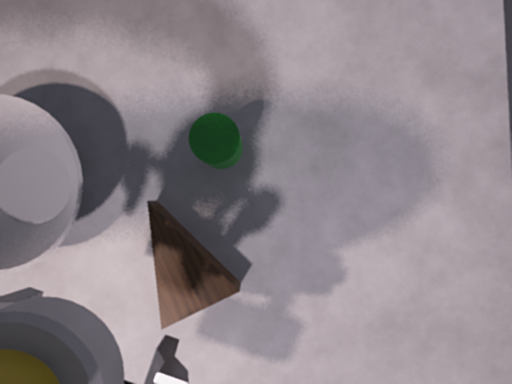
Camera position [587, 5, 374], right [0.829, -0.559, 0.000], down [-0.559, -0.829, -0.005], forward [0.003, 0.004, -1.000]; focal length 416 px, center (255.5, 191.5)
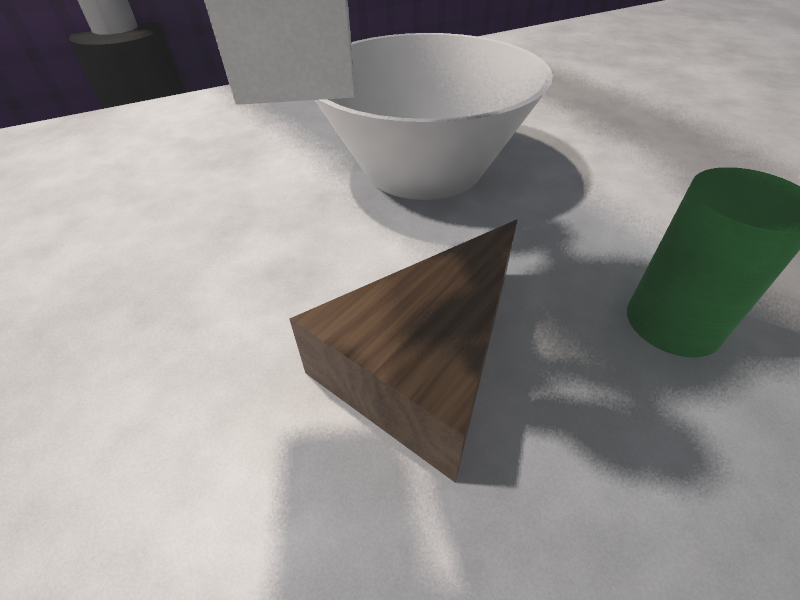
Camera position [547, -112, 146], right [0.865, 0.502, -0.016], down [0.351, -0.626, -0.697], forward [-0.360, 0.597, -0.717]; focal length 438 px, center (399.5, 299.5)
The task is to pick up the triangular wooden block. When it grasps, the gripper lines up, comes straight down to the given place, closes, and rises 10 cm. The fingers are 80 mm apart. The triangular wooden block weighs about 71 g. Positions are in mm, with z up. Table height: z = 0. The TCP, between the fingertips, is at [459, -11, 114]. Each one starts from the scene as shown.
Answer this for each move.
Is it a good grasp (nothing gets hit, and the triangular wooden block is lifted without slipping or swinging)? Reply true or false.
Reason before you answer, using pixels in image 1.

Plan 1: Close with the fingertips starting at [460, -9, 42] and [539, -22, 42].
Open fingertips: [132, 298] and [224, 256]
Their height above the table: 42 mm
Way in: clear.
Between the pads: nothing. They close 9 mm short of it.
Answer: false

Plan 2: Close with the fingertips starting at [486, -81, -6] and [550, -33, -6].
Open fingertips: [216, 334] and [245, 251]
Their height above the table: -6 mm
Way in: a finger hits the table at [203, 333].
Answer: false

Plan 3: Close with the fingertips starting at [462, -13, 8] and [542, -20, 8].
Open fingertips: [148, 290] and [228, 246]
Their height above the table: 8 mm
Way in: clear.
The fingers overlap it by 25 mm from their tips.
Width at the pads: 54 mm
Once gripped, the pads press on it about 20° from head-on.
Weight: about 71 g
Center of mass: [186, 270], 1 mm horizontally from the middle of where it's gripped
The pads can hold that.
Answer: true

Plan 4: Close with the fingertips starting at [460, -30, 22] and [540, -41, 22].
Open fingertips: [153, 311] and [238, 270]
Their height above the table: 22 mm
Way in: clear.
The fingers overlap it by 11 mm from their tips.
Width at the pads: 68 mm
Once gripped, the pads press on it about 20° from head-on.
Weight: about 71 g
Center of mass: [186, 270], 19 mm horizontally from the middle of where it's gripped
The pads can hold that.
Answer: true

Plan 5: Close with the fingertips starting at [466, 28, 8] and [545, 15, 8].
Open fingertips: [126, 248] and [209, 211]
Their height above the table: 8 mm
Way in: clear.
The fingers overlap it by 25 mm from their tips.
Width at the pads: 27 mm
Once gripped, the pads press on it about 20° from head-on.
Weight: about 71 g
Center of mass: [186, 270], 37 mm horizontally from the middle of where it's gripped
The pads can hold that.
Answer: true
